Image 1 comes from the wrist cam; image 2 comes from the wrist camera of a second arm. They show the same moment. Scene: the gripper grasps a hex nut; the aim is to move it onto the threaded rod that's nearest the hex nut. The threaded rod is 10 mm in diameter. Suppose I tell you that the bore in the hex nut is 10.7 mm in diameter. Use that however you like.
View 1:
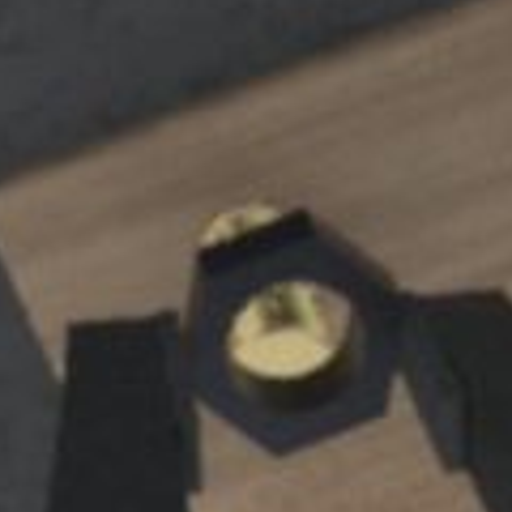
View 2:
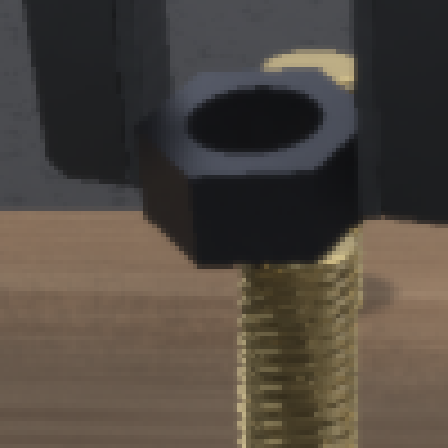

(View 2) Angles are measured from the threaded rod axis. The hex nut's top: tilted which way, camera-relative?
Toward the camera.
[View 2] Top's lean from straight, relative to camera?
9.2° toward the camera.
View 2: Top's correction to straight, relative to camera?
9.2° away from the camera.
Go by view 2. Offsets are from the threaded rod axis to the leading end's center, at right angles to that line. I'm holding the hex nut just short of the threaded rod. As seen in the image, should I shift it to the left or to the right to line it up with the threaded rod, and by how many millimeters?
To the right, 3 mm
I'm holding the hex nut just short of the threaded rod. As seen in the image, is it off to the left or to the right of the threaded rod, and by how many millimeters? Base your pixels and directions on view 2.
To the left, 3 mm
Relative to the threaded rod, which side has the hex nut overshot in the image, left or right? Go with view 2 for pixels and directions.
Left
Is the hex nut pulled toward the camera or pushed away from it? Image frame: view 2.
pulled
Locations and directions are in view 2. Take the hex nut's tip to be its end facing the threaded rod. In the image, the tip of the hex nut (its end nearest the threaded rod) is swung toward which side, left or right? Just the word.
right
